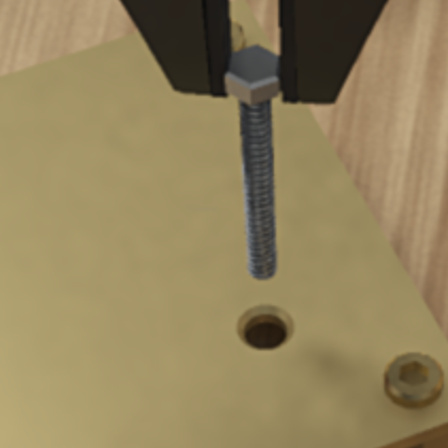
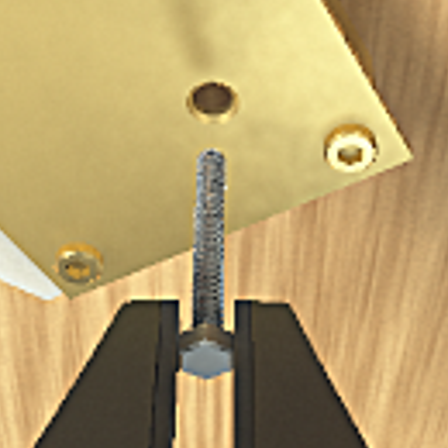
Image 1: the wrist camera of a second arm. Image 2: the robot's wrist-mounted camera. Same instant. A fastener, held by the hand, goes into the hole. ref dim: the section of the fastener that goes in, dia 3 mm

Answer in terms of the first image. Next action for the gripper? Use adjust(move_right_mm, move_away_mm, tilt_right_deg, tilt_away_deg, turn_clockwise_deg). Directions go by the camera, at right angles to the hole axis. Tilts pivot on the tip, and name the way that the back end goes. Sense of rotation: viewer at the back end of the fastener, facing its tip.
adjust(0.0, 0.2, 0, 0, 0)
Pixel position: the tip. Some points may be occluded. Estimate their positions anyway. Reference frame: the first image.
(262, 269)
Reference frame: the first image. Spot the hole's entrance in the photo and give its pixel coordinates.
(265, 327)
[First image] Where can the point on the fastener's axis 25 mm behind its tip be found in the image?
(254, 82)
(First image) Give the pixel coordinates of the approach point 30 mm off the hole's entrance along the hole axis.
(256, 114)
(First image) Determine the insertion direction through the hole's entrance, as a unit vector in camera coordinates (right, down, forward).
[-0.01, 0.46, 0.89]
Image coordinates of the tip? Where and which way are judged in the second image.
(211, 158)
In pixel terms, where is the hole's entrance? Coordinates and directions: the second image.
(213, 103)
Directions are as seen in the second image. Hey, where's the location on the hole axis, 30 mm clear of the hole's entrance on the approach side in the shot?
(207, 305)
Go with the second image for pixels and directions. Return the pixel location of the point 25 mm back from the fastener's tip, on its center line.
(206, 343)
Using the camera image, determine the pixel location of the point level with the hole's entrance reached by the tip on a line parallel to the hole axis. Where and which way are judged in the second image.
(212, 105)
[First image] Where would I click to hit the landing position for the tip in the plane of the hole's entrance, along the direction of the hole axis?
(265, 329)
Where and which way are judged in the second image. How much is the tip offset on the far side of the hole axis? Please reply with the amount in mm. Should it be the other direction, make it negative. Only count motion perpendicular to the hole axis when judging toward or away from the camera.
0.2
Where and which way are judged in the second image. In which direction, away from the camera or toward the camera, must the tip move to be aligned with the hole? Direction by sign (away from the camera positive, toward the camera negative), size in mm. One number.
-0.2
